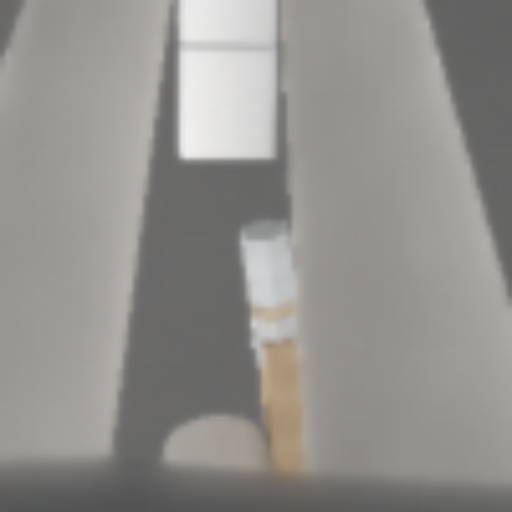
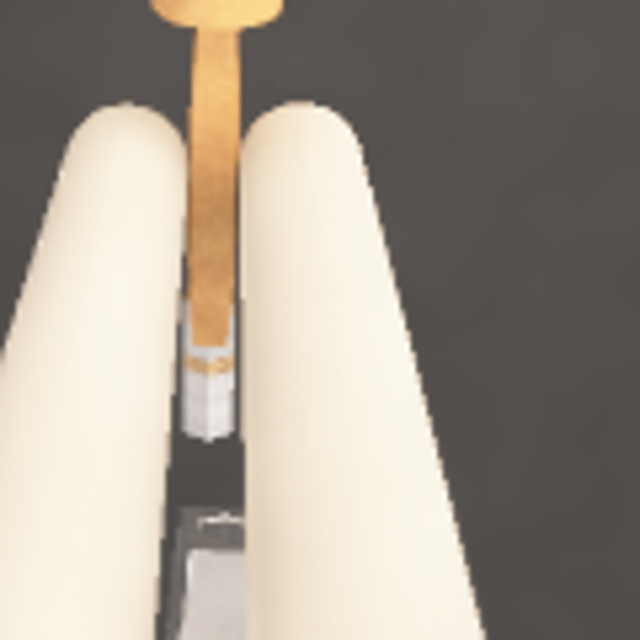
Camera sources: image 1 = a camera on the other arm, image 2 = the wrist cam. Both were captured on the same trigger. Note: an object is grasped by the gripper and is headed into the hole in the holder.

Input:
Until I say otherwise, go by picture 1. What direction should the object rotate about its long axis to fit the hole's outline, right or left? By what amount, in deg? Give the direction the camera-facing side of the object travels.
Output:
Unclear from this view: probably between 12 deg left and 25 deg right. A closer look or another angle would help.
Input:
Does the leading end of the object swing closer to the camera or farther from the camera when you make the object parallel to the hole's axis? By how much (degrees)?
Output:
closer, 12 deg
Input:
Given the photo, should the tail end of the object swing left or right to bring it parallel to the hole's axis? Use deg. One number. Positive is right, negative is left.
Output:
-7
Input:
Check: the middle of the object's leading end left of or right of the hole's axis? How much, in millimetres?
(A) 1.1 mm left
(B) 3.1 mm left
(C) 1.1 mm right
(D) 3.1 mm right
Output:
D
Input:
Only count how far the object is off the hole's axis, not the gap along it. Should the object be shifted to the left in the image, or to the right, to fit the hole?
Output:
It should be shifted to the left.
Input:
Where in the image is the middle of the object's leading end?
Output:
[264, 230]
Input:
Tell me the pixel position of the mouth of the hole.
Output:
[227, 128]
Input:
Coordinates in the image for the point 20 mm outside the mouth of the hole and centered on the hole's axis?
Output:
[227, 308]
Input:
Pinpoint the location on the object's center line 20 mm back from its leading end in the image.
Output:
[287, 425]
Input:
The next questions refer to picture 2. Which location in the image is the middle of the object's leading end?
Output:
[207, 424]
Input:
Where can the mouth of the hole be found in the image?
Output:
[229, 529]
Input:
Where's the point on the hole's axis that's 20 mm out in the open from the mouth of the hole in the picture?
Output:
[257, 311]
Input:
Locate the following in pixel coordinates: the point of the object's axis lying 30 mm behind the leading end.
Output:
[214, 100]
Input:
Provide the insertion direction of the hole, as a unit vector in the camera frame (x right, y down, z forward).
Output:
[-0.11, 0.97, 0.20]
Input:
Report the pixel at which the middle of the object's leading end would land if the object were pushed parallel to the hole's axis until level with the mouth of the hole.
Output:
[194, 533]
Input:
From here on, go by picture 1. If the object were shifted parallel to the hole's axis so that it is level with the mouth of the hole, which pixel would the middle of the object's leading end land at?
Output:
[265, 136]
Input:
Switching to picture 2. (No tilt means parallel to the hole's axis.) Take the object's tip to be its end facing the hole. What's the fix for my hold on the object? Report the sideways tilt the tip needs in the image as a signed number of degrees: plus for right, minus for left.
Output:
-4°
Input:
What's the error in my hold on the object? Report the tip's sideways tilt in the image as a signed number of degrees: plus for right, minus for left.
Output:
4°
